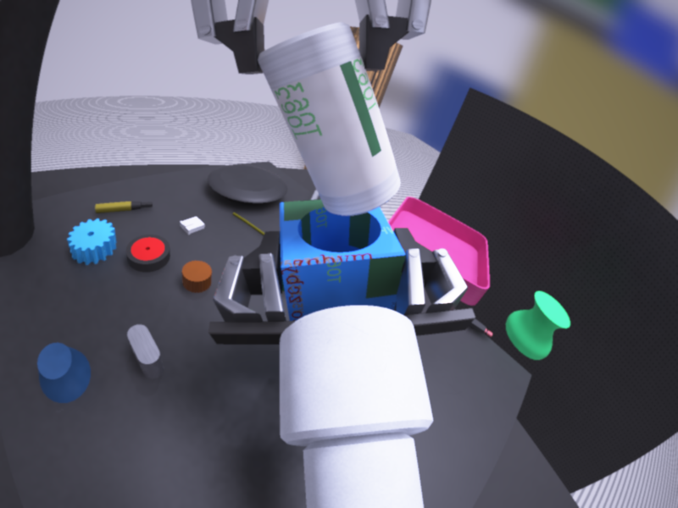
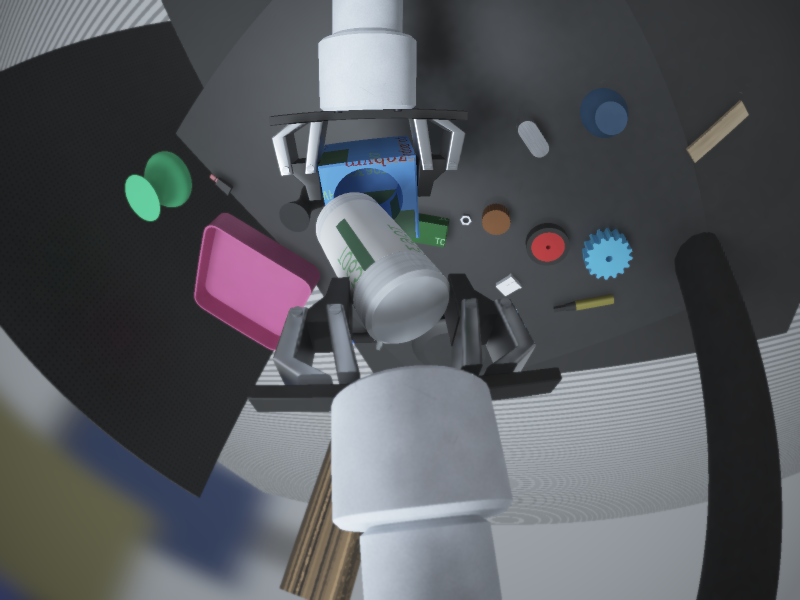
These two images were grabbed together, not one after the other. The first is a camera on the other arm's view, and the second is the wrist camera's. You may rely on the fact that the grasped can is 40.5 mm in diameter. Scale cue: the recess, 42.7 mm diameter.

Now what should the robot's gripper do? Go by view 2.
Swing the grasped can's tail end 20.5° left, pivoting on its leading end. Move the grasped can 11.5 mm right and 7.6 mm toward the camera. Then guide it straight in.
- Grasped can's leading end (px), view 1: (362, 193)
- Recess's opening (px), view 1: (339, 226)
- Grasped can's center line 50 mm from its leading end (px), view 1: (327, 101)
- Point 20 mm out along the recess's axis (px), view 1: (340, 191)
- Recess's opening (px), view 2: (368, 200)
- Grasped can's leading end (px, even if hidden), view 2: (348, 222)
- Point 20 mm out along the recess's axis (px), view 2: (368, 215)
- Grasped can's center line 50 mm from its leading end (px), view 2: (382, 270)
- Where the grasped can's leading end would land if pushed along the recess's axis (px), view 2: (349, 211)
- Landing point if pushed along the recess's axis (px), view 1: (360, 218)
